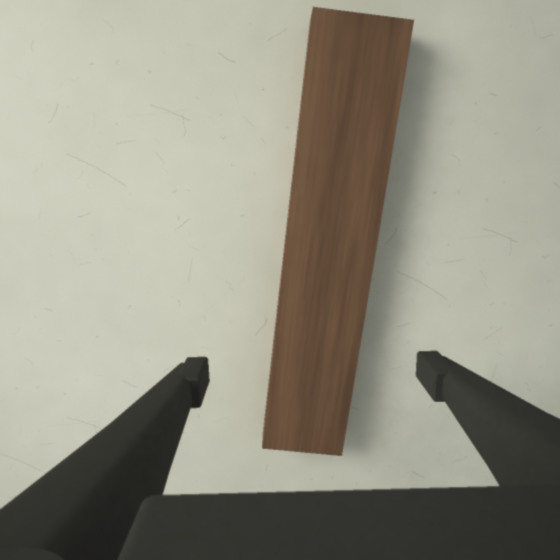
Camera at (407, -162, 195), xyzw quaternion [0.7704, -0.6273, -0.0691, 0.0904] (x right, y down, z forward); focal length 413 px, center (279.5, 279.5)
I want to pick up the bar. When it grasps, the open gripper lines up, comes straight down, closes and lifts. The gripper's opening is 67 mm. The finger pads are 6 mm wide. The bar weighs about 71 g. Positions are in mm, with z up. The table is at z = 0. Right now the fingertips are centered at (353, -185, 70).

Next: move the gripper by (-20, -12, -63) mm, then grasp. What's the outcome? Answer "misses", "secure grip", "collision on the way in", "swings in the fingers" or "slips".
secure grip
